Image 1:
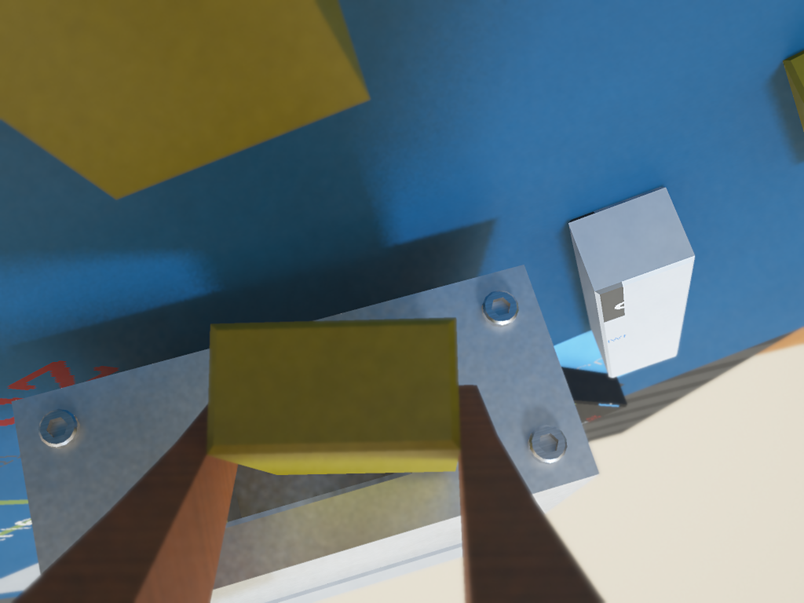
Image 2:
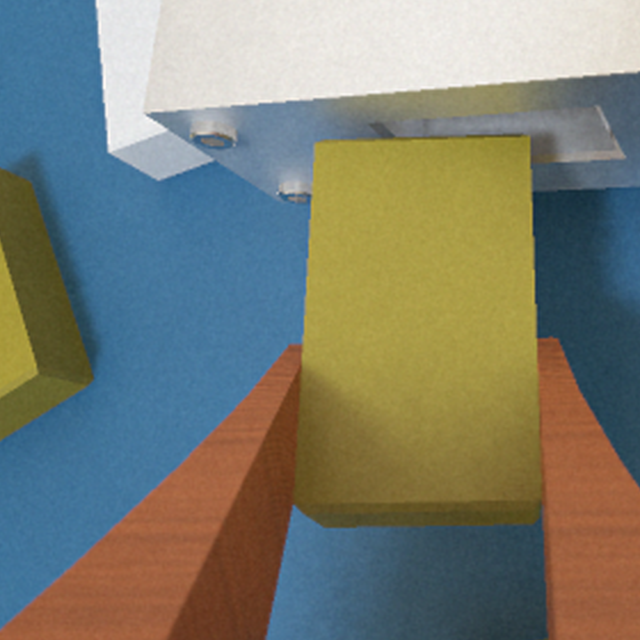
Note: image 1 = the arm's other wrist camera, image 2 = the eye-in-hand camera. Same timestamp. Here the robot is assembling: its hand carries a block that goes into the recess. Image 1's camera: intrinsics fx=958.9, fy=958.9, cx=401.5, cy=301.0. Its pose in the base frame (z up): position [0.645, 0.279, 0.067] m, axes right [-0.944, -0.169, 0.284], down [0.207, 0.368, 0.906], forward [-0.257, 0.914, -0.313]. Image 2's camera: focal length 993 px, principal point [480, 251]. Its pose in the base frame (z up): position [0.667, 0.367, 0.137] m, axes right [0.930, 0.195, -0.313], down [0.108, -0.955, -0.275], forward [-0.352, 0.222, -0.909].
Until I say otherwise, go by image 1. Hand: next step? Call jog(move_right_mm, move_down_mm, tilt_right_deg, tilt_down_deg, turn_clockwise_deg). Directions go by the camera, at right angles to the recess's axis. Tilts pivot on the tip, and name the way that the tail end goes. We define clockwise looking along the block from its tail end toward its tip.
jog(-8.0, 2.5, 4, -7, -16)
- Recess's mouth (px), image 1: [304, 447]
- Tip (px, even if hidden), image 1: [366, 426]
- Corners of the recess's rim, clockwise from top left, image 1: [204, 425], [377, 377], [405, 469], [226, 521]
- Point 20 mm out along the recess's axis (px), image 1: [293, 412]
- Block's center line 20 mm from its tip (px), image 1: [351, 408]
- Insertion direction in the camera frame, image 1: [-0.03, 0.34, 0.94]
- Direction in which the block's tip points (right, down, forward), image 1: [0.04, 0.22, 0.97]
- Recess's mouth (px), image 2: [499, 141]
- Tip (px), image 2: [427, 159]
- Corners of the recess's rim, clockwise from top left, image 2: [376, 125], [593, 109], [617, 156], [420, 167]
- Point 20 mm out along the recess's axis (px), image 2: [488, 320]
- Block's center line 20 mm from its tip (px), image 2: [425, 330]
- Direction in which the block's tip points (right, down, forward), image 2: [-0.01, -0.92, 0.38]
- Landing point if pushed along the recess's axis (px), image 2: [428, 146]
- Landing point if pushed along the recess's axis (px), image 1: [366, 429]
